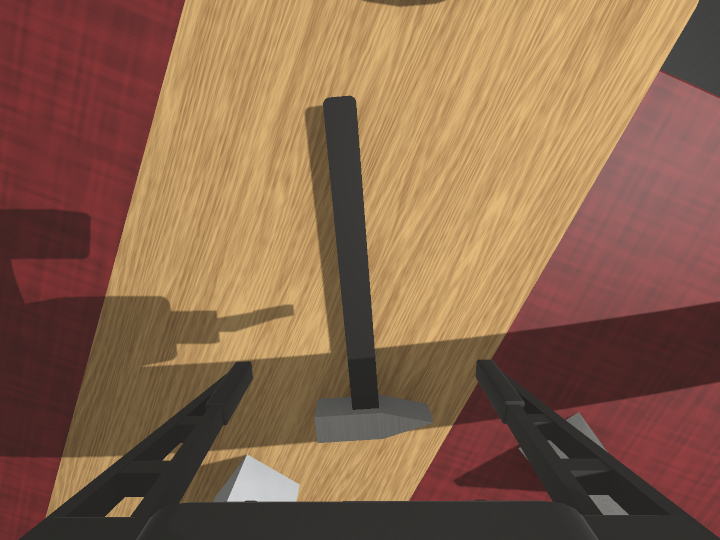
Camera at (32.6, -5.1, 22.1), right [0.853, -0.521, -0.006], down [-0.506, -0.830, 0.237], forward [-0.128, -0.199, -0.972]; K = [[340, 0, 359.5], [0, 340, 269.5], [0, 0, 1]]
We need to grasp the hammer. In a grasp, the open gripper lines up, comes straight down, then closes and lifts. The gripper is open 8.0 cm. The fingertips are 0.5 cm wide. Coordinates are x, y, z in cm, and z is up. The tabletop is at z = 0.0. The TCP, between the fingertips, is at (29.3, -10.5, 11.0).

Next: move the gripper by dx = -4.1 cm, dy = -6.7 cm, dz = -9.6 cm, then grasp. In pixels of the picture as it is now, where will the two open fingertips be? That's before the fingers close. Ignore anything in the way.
(305, 400) and (421, 399)

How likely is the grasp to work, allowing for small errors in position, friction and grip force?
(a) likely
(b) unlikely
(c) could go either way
c

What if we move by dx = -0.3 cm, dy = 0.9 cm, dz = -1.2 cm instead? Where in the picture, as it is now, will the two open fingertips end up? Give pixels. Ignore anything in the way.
(243, 339) and (448, 338)

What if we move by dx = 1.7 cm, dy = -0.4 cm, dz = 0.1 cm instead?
(297, 357) and (523, 355)
